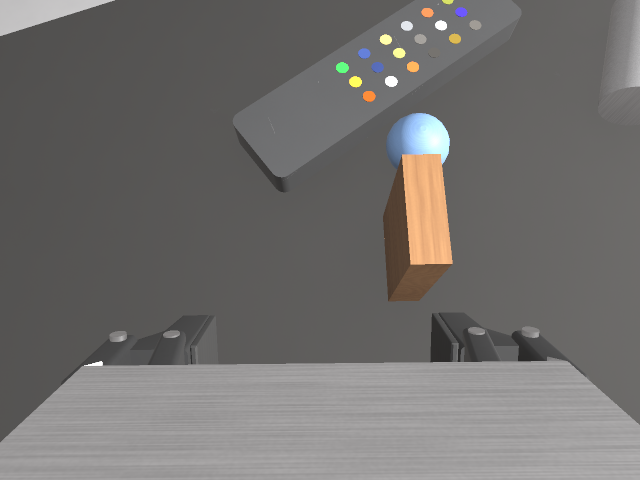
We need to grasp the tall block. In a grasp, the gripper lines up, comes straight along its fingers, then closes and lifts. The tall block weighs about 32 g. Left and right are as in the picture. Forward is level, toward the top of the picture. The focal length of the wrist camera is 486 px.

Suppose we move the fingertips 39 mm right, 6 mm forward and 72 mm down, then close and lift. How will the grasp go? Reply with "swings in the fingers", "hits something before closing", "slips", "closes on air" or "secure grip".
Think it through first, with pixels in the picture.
Open fingertips: (332, 349) and (481, 347)
Their height above the table: 12 mm
Way in: clear.
Between the pads: nothing. They close 19 mm to the side of it.
Answer: closes on air
